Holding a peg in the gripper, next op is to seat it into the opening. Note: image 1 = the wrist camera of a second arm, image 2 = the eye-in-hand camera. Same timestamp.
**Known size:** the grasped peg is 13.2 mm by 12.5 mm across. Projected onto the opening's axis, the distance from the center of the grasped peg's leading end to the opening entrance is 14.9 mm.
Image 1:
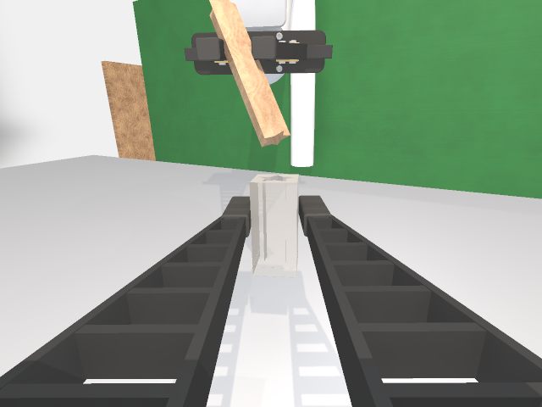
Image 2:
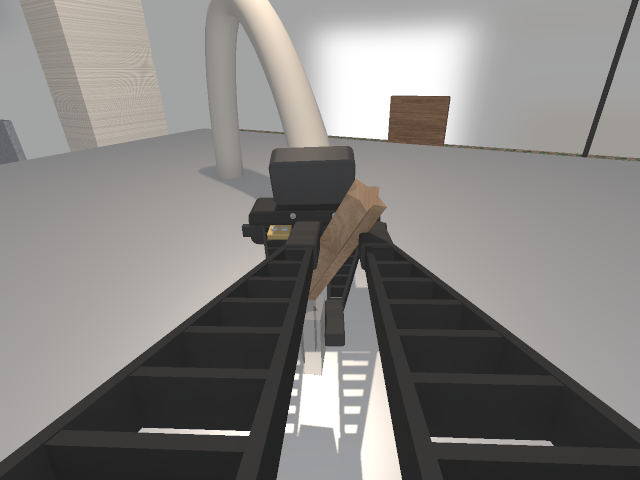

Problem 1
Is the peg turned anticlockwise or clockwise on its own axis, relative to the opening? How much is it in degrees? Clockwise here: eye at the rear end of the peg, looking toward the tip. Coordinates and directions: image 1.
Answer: anticlockwise, 5 degrees
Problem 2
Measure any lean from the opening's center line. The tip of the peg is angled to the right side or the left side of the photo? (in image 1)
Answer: It is angled to the right side.
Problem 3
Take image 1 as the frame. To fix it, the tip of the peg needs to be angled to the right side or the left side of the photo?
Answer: It needs to be angled to the left side.
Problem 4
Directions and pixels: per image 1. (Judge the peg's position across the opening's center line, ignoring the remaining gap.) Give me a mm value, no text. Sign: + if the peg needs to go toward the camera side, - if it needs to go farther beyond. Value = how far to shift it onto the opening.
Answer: 8
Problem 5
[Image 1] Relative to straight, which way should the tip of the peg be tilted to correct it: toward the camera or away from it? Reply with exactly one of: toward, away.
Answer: away
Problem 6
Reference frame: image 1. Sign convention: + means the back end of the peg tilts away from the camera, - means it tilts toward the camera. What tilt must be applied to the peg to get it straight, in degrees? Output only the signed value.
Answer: -25
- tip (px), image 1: [275, 139]
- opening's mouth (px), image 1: [275, 178]
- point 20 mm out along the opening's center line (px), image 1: [275, 126]
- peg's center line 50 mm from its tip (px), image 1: [235, 41]
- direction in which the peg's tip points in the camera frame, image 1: [0.36, 0.92, -0.17]
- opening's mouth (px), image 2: [304, 306]
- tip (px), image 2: [302, 292]
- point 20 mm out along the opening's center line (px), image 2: [303, 273]
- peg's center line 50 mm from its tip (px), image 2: [342, 231]
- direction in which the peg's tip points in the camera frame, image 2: [-0.32, 0.54, 0.77]
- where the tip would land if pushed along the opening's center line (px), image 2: [303, 317]
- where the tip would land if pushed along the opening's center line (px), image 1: [275, 174]
